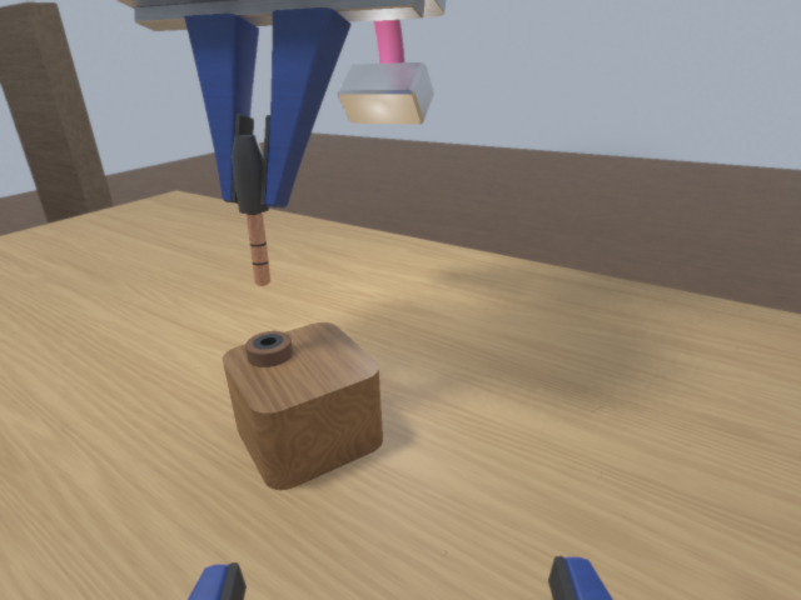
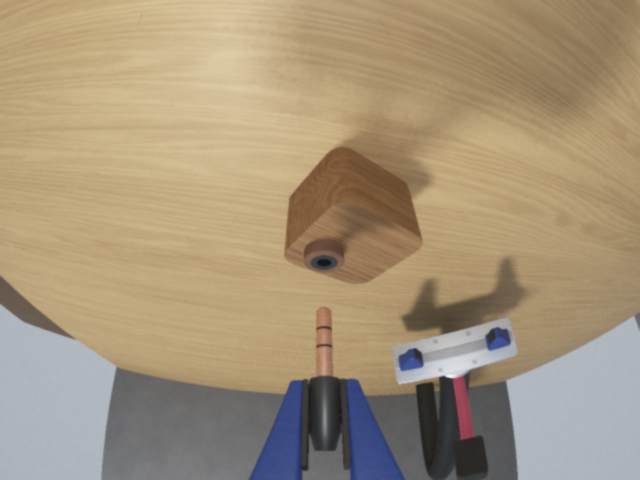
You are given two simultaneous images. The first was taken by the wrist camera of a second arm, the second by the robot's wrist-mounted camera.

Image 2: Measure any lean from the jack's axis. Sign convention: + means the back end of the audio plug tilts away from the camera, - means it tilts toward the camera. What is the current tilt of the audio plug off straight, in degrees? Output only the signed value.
-3
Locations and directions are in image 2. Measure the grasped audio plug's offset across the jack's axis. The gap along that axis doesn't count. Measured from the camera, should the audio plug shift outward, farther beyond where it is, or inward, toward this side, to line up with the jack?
Outward
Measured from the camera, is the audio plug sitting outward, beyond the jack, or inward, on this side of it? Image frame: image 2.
Inward
